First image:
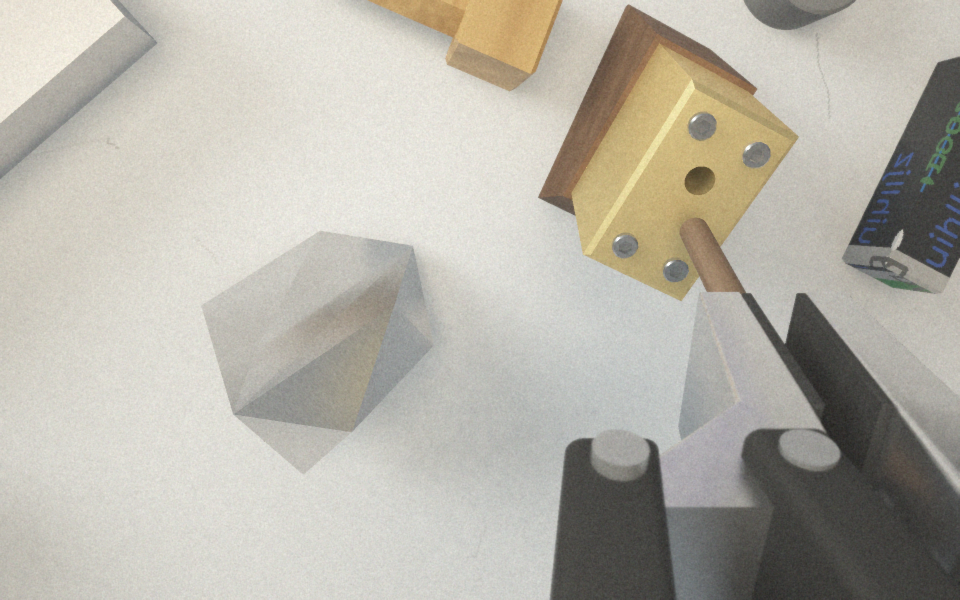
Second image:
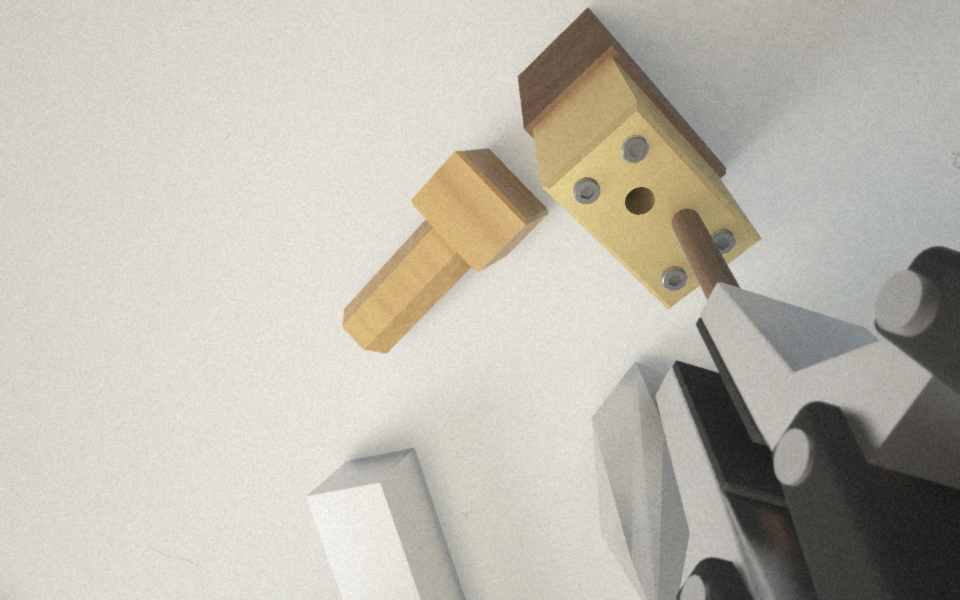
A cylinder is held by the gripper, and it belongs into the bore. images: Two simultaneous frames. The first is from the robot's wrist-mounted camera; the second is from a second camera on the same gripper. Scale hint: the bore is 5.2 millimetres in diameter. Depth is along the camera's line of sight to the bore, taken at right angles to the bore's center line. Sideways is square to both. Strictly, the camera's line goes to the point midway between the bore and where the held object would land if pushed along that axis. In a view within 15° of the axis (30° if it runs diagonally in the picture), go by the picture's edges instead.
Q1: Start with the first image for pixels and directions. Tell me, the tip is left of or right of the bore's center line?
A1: left
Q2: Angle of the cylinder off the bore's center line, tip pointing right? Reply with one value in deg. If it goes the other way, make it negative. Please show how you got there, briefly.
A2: Tip at (693, 230)
20 mm back along its center line: (721, 284)
If it were straight, that would be at (721, 284)
The difference has a component of 0.0 px left
At about 6.93 px/mm, that's 0.0 / 6.93 = 0.0 mm
Its back end leans asin(0.0 / 20) = 0° that way
=> 0
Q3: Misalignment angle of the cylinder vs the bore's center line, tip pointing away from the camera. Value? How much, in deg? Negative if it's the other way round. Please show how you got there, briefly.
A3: If it were straight, the cylinder would be seen about 27° from end-on
It's seen about 27° from end-on
Its back end leans 27 - 27 = 0°
=> 0
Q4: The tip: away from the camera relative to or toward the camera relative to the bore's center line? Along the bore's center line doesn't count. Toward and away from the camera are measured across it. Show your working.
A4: The first image: tip at (693, 230), bore at (699, 180)
The second image: tip at (685, 221), bore at (639, 201)
Let g be the gap along the axis, d the offset away from the first image's camera, and s the offset to the right in the first image
s ≈ -4.9 mm
In the first image it looks 6.8 mm out along the axis: 0.4 g + 0.91 d + 0.04 s = 6.8
In the second image it looks 5.7 mm across the axis (right is positive): 0.98 d + 0.2 s = 5.7
Solving: g = 2.0 mm, d = 6.8 mm
=> away
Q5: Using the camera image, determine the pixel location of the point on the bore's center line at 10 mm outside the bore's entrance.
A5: (713, 202)
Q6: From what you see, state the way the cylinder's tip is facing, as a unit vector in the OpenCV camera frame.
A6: [0.04, -0.48, 0.88]
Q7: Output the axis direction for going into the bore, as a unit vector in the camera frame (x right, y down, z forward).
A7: [0.04, -0.48, 0.88]
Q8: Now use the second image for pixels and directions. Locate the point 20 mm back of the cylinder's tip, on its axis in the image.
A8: (715, 278)
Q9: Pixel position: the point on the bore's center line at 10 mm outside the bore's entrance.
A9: (650, 225)
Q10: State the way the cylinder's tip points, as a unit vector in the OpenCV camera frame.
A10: [0.01, -0.51, 0.86]
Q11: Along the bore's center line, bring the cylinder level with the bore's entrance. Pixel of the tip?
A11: (683, 216)
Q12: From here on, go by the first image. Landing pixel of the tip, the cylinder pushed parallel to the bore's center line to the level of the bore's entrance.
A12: (691, 226)
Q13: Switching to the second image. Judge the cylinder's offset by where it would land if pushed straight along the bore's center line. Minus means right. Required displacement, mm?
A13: 5.4 mm
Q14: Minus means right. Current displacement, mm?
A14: -5.4 mm
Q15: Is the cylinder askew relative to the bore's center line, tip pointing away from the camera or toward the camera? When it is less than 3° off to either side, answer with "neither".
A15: neither
